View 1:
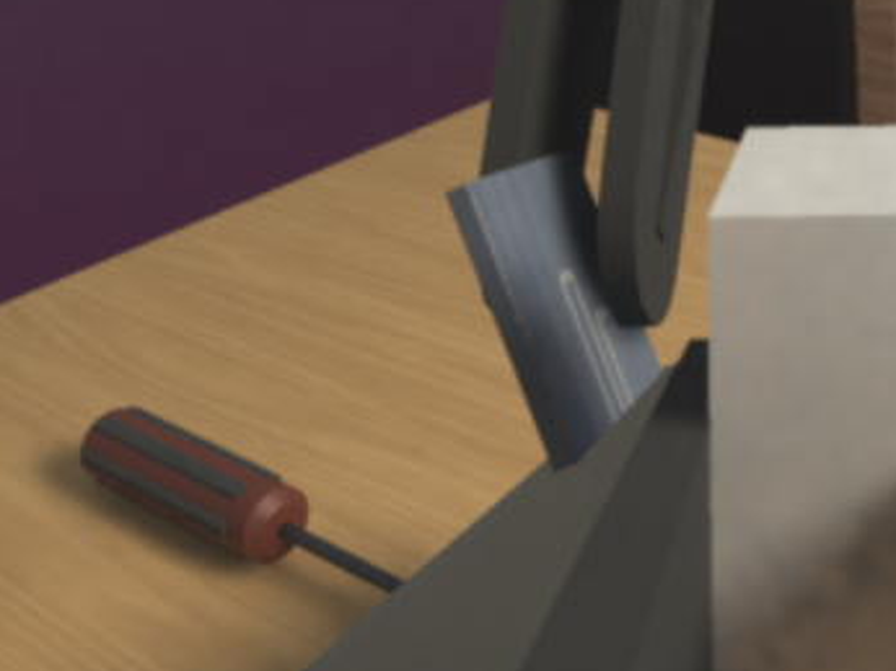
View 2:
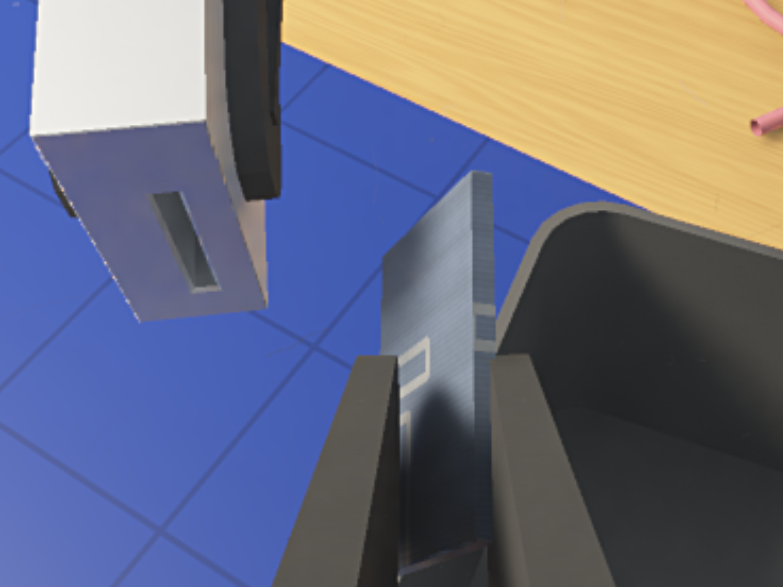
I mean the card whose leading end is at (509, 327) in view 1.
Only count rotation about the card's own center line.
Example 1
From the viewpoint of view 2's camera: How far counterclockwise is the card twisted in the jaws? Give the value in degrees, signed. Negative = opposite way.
-22
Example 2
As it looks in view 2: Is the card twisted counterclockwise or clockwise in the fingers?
clockwise
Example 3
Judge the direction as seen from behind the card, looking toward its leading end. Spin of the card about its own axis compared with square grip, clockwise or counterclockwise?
clockwise
